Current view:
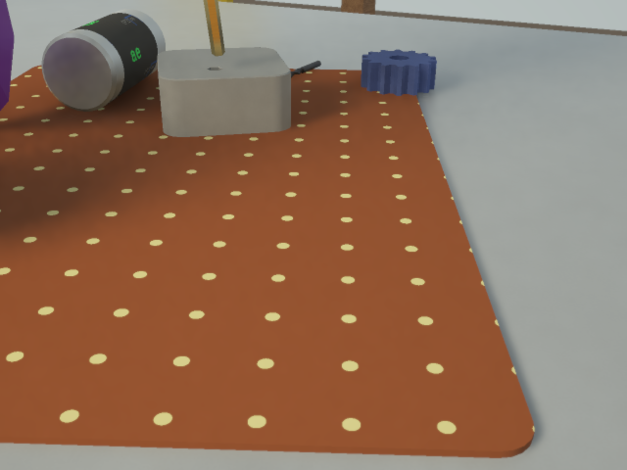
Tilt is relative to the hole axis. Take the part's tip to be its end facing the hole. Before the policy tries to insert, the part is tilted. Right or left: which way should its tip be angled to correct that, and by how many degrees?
Left, 5 degrees
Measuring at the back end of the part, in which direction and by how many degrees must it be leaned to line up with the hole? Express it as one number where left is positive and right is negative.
-5°
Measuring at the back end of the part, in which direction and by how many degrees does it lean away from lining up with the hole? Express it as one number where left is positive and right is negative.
+5°
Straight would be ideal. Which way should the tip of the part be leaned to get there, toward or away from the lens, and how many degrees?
Toward the lens, 19°
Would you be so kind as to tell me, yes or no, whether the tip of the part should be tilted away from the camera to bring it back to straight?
No
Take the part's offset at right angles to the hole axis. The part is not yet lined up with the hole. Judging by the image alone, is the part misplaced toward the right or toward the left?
Toward the right
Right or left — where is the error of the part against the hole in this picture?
Right
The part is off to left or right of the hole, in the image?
Right
